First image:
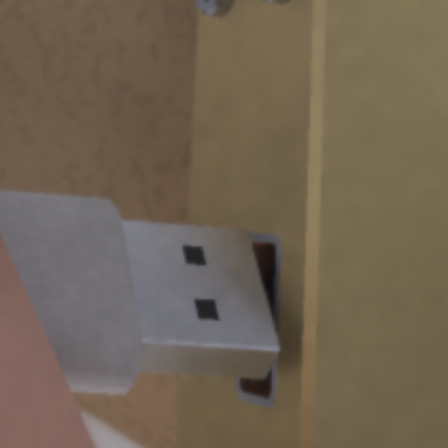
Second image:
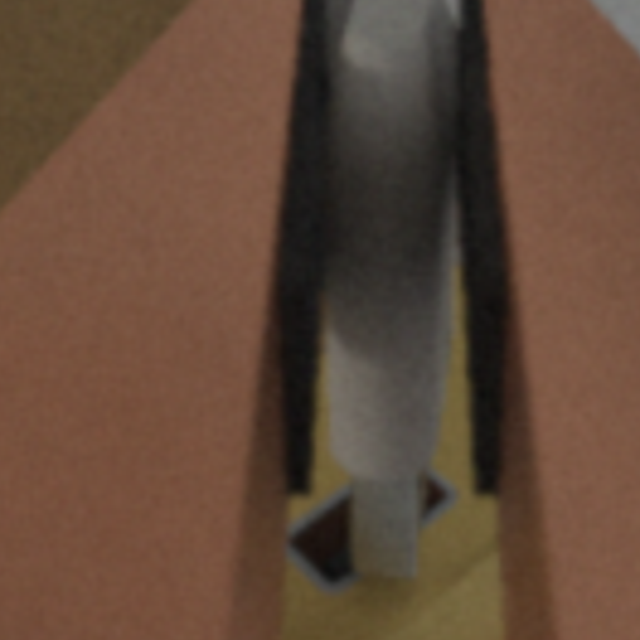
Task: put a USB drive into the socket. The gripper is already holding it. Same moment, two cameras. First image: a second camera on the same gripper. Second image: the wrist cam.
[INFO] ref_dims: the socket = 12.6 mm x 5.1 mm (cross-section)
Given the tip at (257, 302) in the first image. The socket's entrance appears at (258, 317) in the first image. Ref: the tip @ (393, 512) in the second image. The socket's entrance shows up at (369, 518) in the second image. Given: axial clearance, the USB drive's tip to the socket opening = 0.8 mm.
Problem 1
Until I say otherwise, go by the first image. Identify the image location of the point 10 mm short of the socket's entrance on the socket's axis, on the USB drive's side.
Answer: (152, 305)
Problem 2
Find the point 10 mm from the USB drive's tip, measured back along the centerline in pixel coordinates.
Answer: (143, 294)
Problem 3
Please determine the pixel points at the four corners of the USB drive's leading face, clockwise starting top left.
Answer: (249, 227), (282, 350), (266, 381), (235, 258)
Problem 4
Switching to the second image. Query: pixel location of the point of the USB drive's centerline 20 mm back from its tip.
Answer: (393, 306)
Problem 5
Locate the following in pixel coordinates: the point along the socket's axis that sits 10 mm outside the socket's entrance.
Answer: (388, 429)
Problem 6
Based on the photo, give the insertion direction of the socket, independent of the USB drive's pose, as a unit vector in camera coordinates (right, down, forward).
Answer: [-0.14, 0.82, 0.56]
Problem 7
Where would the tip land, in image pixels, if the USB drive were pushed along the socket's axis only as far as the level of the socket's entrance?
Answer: (391, 518)
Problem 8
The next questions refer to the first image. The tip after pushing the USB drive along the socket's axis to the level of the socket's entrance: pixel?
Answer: (265, 303)
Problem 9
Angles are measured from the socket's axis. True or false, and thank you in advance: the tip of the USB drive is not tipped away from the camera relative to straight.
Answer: True
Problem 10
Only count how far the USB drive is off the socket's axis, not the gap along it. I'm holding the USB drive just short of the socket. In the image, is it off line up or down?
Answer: up
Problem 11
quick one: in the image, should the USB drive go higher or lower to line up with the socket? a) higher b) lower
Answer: b
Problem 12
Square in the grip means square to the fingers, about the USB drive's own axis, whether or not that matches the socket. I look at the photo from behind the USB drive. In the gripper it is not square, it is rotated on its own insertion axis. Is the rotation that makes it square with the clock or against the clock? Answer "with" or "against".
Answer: against
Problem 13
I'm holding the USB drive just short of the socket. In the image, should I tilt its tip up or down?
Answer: Down
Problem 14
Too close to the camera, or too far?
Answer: Too close.
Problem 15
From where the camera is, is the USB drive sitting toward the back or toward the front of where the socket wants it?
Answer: front
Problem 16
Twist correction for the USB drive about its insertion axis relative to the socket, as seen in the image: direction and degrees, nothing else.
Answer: clockwise 38°
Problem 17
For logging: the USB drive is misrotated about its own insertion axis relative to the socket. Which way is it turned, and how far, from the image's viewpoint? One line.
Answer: counterclockwise 38 degrees
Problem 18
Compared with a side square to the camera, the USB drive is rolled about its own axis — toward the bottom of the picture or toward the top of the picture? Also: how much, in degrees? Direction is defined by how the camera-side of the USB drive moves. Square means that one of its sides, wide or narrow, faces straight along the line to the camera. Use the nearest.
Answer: 35° up
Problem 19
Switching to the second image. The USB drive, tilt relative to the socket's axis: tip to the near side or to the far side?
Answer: near side
